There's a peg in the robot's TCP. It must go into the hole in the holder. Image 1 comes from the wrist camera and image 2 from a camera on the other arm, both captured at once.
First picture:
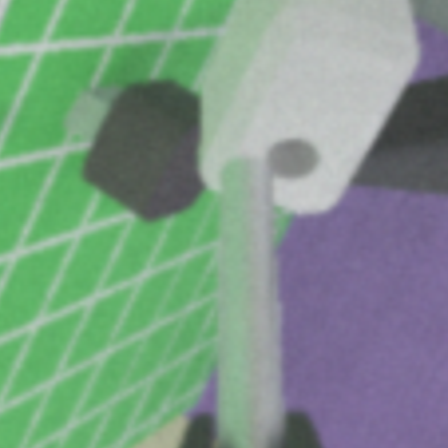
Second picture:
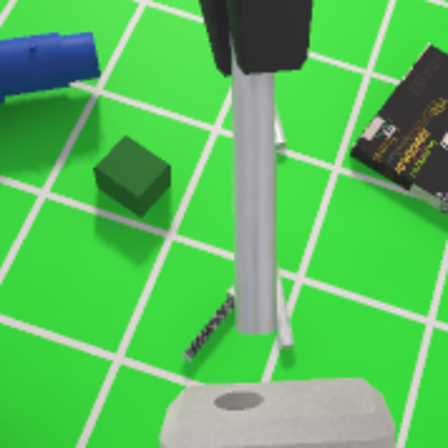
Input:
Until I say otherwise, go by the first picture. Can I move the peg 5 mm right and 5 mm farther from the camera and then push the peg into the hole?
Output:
Not yet. Tilt the peg's back end 3° farther from the camera, pivoting on its tip. Then make that move, and slide it straight in.
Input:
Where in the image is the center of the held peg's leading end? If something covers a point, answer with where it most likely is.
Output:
(246, 176)
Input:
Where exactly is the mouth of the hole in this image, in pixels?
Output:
(292, 159)
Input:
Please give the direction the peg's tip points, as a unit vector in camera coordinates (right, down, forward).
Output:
[-0.03, -0.59, 0.81]
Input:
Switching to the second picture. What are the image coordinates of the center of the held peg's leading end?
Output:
(256, 328)
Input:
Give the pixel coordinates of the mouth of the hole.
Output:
(238, 400)
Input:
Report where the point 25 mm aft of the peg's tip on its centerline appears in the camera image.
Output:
(254, 125)
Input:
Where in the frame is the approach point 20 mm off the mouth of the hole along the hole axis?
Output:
(229, 234)
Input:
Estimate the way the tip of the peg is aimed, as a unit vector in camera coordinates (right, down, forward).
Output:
[0.01, 0.99, 0.16]
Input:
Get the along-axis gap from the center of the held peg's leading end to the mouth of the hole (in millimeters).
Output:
7 mm
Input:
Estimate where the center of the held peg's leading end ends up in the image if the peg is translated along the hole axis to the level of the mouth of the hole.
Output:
(259, 381)
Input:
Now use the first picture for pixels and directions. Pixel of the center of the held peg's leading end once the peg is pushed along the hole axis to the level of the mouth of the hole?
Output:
(245, 129)
